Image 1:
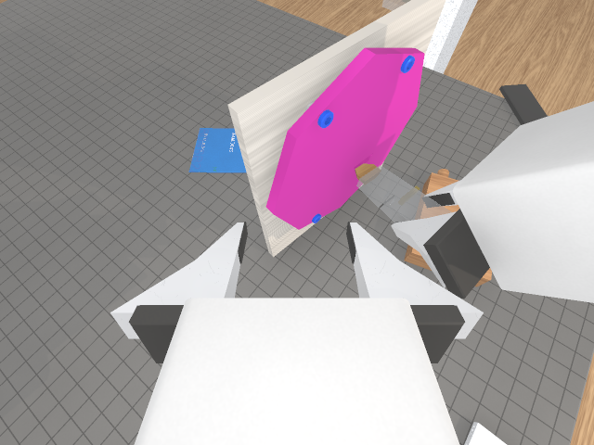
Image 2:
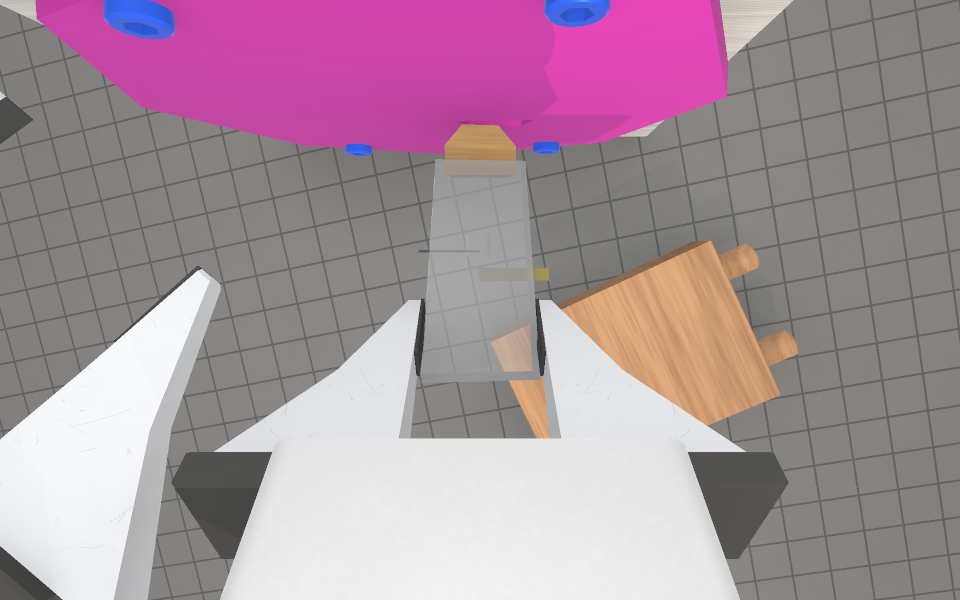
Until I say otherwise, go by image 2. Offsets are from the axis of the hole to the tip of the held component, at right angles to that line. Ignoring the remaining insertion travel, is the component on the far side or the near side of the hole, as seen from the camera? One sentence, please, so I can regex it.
It is on the far side.
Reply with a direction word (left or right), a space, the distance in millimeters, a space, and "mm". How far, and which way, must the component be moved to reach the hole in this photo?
right 3.3 mm
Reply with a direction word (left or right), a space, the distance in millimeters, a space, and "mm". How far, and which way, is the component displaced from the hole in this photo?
left 3.3 mm
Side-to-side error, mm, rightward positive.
-3.3 mm
